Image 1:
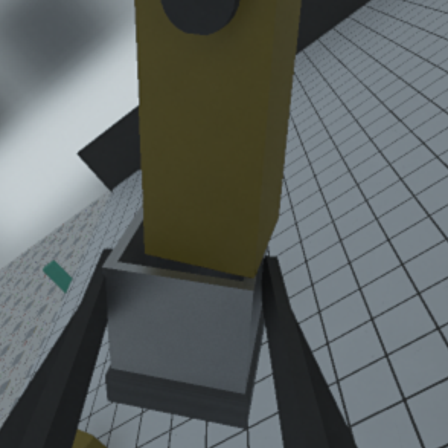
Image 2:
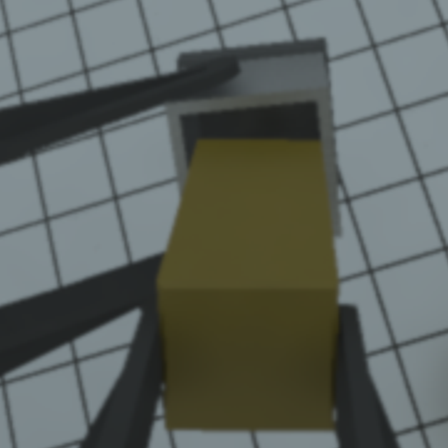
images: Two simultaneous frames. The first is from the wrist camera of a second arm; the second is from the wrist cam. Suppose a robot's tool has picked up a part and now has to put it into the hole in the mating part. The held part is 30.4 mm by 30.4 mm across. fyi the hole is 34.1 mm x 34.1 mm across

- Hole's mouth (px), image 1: [194, 235]
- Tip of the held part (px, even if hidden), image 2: [259, 195]
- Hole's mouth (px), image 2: [256, 172]
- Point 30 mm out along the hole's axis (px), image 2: [252, 220]
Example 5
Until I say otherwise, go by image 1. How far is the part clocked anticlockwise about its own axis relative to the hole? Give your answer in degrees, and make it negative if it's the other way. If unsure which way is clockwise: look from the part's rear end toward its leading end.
-6
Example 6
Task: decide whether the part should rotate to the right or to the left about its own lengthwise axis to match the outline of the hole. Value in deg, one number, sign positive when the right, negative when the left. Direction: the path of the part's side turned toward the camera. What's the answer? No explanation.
6
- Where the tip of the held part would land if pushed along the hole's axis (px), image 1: [215, 238]
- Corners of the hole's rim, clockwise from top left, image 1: [155, 199], [260, 213], [243, 281], [117, 261]
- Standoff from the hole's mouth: 0 mm
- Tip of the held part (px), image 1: [215, 237]
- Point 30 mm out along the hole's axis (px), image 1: [195, 140]
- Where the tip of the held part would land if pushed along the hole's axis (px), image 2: [259, 195]
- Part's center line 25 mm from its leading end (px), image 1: [218, 159]
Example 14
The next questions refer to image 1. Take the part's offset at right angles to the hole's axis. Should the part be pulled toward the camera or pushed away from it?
pushed
